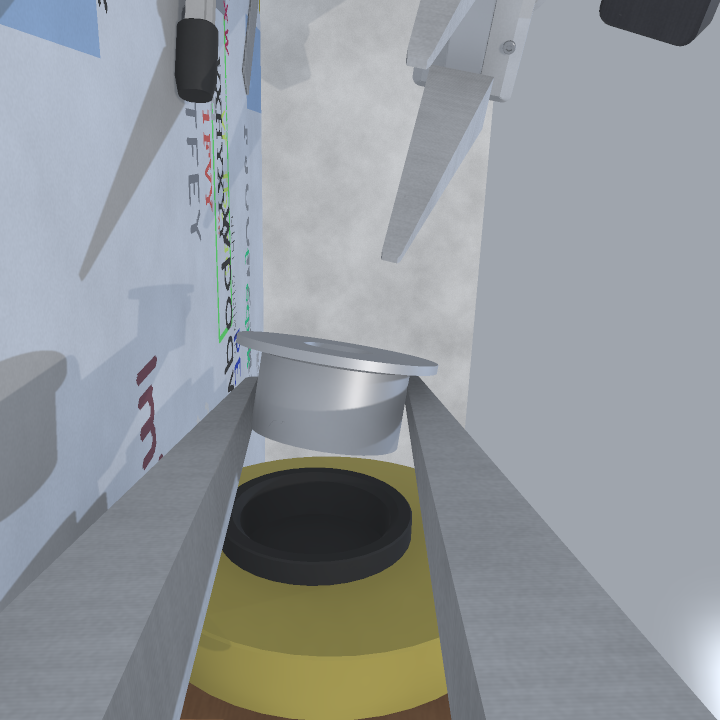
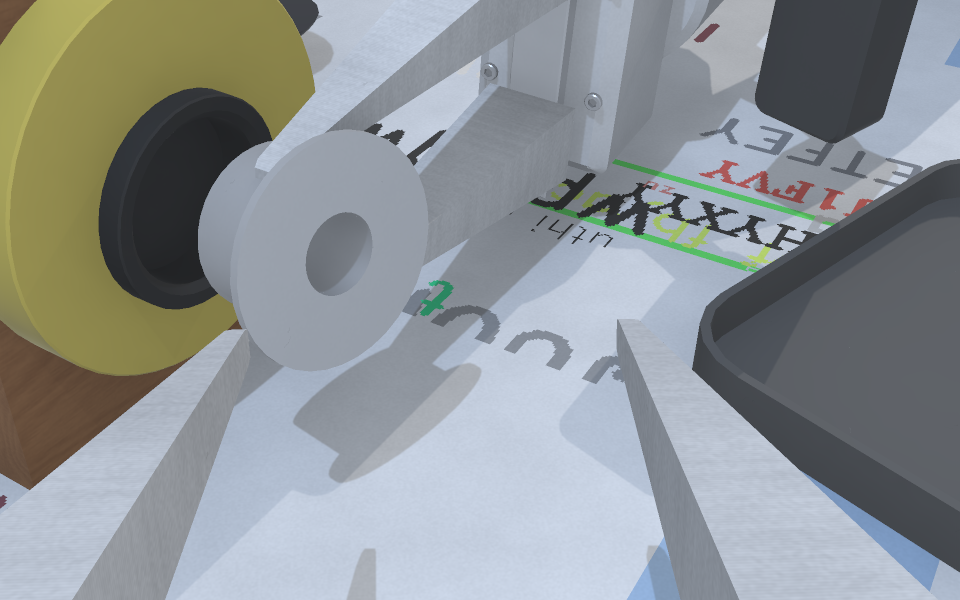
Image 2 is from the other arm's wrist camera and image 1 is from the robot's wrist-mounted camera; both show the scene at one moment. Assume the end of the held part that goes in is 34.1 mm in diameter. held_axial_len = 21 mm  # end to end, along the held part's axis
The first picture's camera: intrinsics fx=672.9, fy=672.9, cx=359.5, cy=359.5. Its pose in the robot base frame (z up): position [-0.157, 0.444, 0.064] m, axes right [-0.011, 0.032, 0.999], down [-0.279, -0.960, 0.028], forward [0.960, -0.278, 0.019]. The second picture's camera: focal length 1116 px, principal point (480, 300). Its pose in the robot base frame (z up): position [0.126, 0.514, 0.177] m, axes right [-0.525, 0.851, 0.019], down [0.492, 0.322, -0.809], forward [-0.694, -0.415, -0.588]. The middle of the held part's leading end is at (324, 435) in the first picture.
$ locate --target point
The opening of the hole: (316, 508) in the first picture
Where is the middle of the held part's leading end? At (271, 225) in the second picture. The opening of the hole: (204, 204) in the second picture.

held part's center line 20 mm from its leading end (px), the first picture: (338, 350)
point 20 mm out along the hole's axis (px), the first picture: (317, 430)
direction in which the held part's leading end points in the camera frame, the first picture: [-0.16, 0.98, 0.09]
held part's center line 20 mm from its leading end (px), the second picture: (338, 253)
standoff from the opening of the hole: 18.5 mm
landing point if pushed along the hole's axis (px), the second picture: (201, 198)
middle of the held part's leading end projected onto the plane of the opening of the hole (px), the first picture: (323, 507)

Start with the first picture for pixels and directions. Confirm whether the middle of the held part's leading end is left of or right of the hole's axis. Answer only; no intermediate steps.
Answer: right

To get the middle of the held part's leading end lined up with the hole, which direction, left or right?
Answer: left

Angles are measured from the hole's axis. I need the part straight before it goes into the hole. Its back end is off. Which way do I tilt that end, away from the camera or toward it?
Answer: Toward the camera.

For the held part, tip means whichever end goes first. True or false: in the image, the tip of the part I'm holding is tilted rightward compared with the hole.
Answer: False

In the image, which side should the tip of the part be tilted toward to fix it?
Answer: Right

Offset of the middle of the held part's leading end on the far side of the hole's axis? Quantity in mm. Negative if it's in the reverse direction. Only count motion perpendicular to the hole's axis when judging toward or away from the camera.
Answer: 0.6

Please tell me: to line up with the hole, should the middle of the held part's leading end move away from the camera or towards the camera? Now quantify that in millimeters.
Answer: towards, 0.6 mm
